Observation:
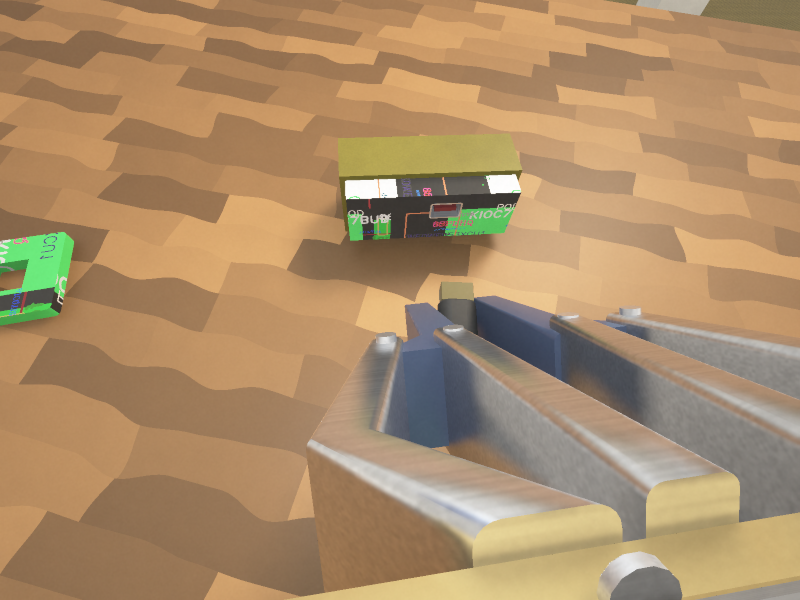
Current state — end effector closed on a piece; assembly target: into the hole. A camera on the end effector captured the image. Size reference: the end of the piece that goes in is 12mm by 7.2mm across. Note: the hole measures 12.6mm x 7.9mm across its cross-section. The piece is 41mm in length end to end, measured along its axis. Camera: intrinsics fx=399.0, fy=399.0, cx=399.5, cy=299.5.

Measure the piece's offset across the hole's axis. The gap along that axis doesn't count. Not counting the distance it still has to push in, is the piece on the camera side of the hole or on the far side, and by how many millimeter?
On the camera side, 2 mm.
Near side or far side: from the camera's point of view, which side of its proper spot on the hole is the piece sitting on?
Near side
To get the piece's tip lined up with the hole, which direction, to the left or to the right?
right
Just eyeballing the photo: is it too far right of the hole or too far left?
It's too far left.
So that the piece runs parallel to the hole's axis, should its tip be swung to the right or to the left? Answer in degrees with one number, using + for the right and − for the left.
-7
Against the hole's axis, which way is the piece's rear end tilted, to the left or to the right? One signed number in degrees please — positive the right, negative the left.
-7
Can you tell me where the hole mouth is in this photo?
[445, 210]
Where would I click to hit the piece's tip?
[455, 286]
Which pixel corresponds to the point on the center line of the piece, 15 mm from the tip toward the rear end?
[457, 322]
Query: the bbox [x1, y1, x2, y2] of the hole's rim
[430, 203, 461, 217]
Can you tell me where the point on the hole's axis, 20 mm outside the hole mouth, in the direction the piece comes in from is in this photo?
[452, 247]
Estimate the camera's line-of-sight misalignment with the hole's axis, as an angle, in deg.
49°
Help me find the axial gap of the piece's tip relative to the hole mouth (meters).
0.040 m
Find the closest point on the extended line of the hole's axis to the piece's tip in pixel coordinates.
[461, 288]
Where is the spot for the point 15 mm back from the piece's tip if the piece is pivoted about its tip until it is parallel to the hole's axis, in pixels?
[462, 321]
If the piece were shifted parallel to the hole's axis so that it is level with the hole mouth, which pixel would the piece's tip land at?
[440, 208]
